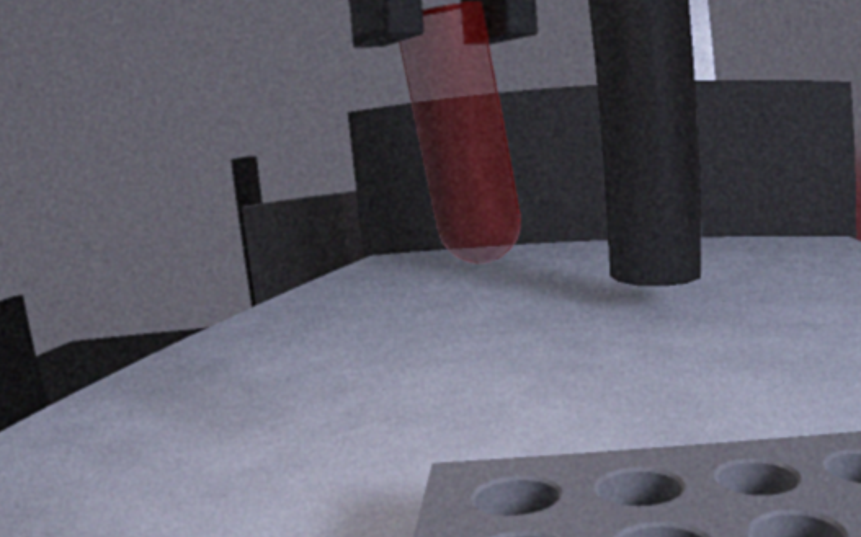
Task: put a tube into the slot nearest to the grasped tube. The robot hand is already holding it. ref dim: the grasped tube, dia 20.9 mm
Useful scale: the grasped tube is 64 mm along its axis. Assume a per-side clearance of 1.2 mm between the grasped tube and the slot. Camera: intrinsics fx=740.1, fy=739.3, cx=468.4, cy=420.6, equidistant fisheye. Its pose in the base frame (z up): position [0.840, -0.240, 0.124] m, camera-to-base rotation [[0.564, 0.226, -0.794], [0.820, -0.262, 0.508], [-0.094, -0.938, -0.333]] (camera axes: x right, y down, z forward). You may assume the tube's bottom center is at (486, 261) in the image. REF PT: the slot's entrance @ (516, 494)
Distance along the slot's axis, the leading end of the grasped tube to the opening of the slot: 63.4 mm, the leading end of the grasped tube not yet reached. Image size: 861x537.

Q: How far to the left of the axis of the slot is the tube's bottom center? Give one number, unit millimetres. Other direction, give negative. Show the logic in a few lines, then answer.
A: Bottom at (486, 261), slot at (516, 494)
Gap along the axis ≈ 63.4 mm
Pushed straight in, it lands at (506, 488)
Its miss has a component of 10.0 px left
Scale that way ≈ 3.62 px/mm
Offset = 10.0 / 3.62 = 2.8 mm
Answer: 2.8
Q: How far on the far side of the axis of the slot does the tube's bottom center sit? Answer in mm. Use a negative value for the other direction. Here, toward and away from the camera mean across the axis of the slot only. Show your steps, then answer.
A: Bottom at (486, 261), slot at (516, 494)
Gap along the axis ≈ 63.4 mm
Pushed straight in, it lands at (506, 488)
Its miss has a component of 6.4 px to the far side
Scale that way ≈ 1.54 px/mm
Offset = 6.4 / 1.54 = 4.2 mm
Answer: 4.2
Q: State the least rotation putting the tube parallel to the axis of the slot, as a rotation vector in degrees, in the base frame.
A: [-9, -3, 0]
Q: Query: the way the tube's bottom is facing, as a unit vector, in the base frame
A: [-0.05, 0.15, -0.99]
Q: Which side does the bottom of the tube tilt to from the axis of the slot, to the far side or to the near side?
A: far side
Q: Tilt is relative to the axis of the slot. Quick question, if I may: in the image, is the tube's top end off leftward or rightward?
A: It is off 5° leftward.
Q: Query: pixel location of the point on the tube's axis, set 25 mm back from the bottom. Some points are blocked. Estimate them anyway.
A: (467, 165)
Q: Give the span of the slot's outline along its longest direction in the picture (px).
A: 85
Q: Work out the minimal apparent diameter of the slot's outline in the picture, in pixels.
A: 36
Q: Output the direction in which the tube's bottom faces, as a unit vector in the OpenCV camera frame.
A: [0.18, 0.87, 0.45]
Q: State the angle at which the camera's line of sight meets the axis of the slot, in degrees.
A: 65
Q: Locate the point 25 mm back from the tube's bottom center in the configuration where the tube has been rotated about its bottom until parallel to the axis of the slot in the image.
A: (477, 163)
